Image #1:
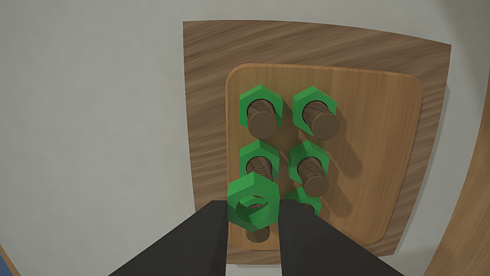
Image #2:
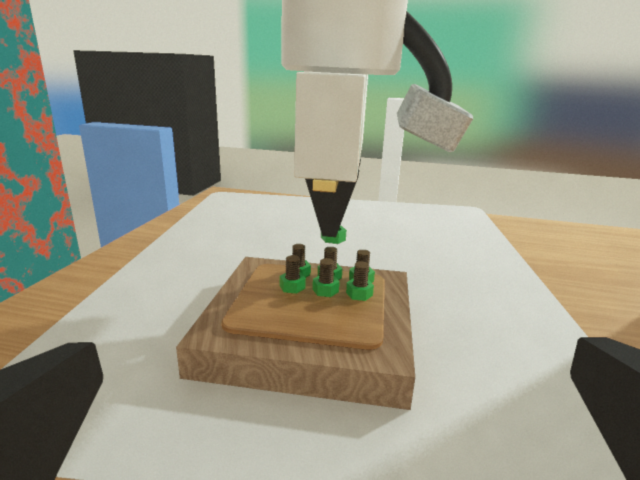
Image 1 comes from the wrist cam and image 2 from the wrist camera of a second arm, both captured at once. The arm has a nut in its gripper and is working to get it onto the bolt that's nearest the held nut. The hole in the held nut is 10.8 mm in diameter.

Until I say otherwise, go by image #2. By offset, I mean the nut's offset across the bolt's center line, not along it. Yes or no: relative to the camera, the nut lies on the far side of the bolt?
Yes
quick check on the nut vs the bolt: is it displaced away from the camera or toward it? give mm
away from the camera, 3 mm
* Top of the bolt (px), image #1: [260, 187]
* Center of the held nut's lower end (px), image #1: [253, 195]
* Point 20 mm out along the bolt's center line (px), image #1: [262, 223]
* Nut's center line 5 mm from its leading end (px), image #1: [253, 203]
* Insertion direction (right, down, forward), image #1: [0.02, -0.38, 0.92]
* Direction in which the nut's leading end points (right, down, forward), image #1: [0.02, -0.35, 0.94]
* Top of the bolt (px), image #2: [330, 248]
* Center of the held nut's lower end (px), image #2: [333, 239]
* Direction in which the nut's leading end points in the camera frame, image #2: [-0.07, 0.92, 0.38]
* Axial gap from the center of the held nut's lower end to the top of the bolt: 0.6 cm
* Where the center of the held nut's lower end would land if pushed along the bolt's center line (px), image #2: [332, 247]
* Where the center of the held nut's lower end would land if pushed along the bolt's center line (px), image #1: [252, 185]
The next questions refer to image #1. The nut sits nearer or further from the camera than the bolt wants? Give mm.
Nearer, 1 mm.
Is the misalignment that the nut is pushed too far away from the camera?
No
